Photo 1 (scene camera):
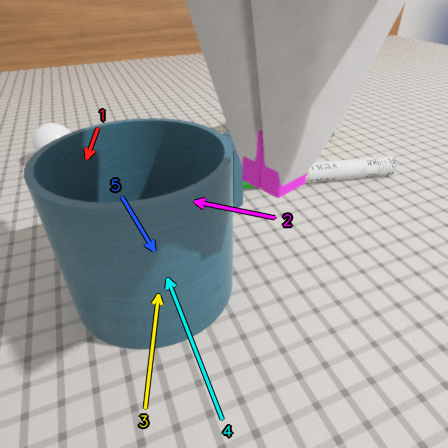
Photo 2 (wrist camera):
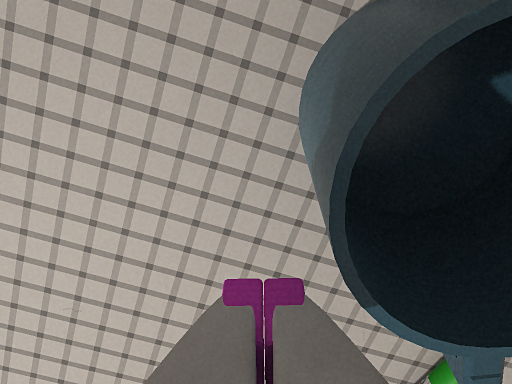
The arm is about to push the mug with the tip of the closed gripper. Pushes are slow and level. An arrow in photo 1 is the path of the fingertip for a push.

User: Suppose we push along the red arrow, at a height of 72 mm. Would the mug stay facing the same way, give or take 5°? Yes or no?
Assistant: No
